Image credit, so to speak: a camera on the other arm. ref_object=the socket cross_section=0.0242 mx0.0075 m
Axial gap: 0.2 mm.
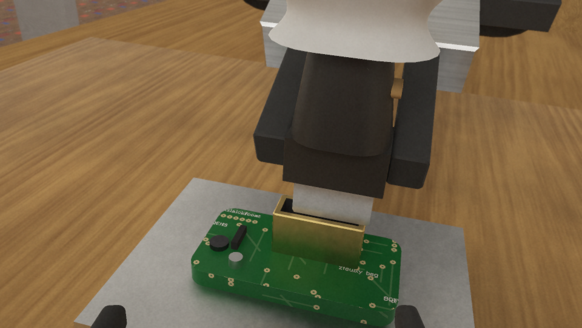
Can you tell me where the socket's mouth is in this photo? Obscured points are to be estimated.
[321, 211]
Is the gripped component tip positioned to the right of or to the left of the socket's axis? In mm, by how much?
3.3 mm right
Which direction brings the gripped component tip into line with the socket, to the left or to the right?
left
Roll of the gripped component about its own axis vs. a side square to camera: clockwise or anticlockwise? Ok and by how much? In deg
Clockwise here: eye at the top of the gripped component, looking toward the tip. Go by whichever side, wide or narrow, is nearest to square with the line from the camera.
5.6° clockwise
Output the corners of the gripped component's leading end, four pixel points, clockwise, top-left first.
[298, 200], [369, 213], [366, 226], [294, 211]
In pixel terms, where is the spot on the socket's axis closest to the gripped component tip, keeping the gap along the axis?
[321, 211]
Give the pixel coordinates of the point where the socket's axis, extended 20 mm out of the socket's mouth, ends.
[327, 155]
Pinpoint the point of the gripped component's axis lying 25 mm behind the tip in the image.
[340, 140]
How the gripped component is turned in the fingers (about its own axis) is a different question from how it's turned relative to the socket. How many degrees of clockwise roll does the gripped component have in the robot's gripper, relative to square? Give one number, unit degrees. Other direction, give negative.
0.0
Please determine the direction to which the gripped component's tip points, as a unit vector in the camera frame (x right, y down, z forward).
[-0.06, 0.87, 0.50]
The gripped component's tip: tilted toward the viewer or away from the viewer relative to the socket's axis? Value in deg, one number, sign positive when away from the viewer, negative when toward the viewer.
0.0
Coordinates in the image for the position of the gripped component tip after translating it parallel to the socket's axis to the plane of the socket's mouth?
[331, 213]
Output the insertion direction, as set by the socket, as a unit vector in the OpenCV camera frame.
[-0.06, 0.87, 0.50]
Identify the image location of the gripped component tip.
[331, 212]
